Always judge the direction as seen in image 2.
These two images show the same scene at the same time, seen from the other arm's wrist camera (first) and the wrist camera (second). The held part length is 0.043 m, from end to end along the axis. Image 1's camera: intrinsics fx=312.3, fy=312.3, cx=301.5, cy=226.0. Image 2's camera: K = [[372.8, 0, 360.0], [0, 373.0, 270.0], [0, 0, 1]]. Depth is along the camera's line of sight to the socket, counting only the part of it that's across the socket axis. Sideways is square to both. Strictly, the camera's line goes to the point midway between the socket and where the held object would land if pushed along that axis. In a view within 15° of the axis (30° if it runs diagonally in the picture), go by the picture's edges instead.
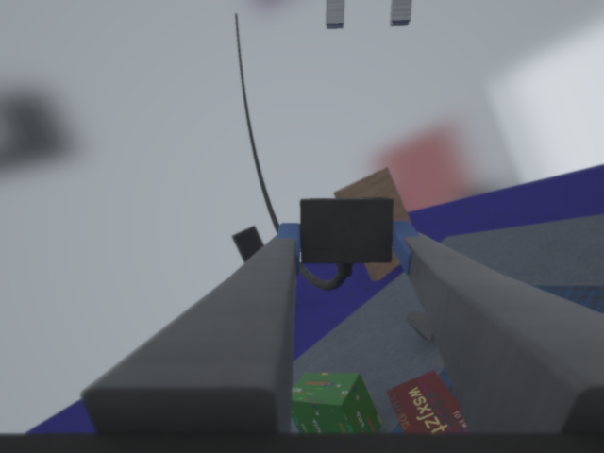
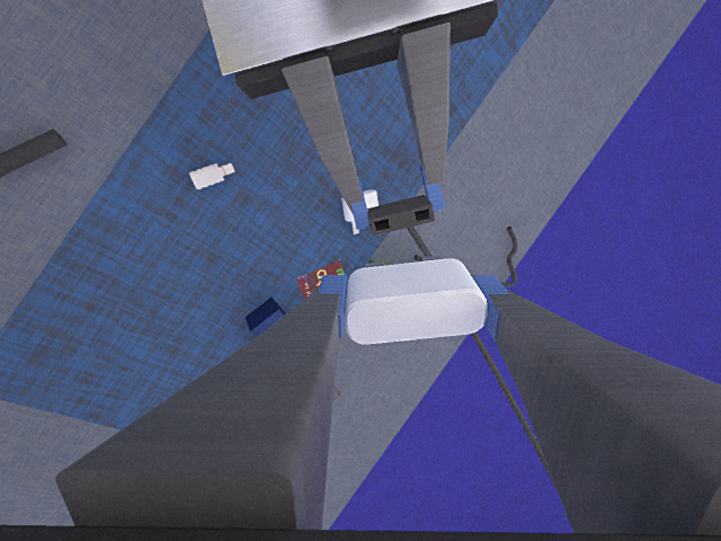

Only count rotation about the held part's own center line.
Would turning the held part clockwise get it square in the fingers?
yes
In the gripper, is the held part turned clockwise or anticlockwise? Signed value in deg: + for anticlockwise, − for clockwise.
7
